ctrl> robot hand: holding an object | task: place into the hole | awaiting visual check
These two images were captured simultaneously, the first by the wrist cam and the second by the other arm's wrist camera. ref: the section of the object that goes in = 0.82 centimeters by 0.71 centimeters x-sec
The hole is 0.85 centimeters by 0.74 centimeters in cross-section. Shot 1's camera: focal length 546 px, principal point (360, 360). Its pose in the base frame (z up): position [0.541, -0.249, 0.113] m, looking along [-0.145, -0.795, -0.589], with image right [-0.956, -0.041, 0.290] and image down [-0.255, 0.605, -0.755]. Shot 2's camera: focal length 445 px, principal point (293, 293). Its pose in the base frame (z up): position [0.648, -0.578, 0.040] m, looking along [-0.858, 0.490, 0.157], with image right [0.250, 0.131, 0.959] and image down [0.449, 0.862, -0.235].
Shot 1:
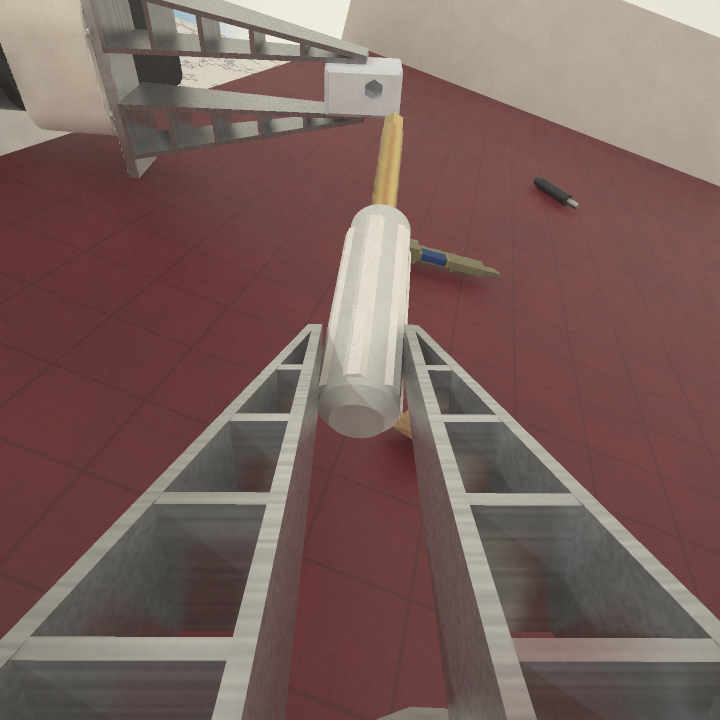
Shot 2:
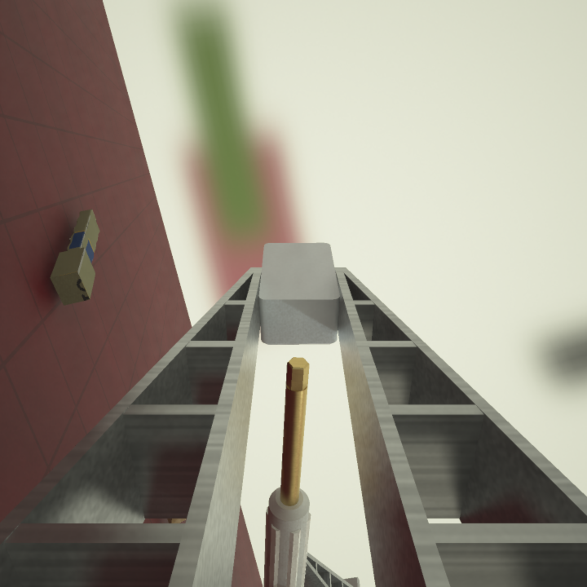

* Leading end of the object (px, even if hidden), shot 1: (393, 121)
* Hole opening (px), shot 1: (373, 90)
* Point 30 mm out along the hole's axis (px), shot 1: (374, 117)
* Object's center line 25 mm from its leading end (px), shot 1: (390, 152)
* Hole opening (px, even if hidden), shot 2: (304, 306)
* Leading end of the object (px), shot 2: (298, 362)
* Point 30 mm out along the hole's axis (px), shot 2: (303, 378)
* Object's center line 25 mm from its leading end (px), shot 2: (294, 415)
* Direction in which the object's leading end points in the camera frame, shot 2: [0.05, -0.89, -0.45]
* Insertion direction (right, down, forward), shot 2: [0.00, -0.85, -0.53]
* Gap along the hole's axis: 29.5 mm
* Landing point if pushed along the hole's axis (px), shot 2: (298, 293)
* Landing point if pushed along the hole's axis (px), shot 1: (391, 94)

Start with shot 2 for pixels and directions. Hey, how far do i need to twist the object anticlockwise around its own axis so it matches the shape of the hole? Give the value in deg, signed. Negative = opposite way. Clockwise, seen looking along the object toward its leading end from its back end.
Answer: -2

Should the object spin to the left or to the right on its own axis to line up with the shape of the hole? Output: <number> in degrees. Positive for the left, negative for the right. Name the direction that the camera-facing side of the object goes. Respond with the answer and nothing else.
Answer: -2

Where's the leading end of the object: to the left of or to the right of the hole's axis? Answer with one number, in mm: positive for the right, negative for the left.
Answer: -1.8

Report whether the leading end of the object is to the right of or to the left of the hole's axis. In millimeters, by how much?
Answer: 1.8 mm left

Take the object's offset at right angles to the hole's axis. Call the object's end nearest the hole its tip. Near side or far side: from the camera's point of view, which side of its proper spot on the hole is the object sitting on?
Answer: Far side

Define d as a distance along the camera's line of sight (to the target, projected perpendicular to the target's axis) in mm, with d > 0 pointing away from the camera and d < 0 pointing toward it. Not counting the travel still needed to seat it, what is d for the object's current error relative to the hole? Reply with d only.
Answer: 7.7

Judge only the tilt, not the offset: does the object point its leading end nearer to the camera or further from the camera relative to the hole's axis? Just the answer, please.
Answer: Further

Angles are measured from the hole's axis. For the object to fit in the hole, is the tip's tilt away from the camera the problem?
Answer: Yes

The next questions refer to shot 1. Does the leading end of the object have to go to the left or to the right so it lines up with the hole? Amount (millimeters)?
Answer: 7.4 mm left

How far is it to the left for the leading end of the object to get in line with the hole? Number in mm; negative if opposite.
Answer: 7.4
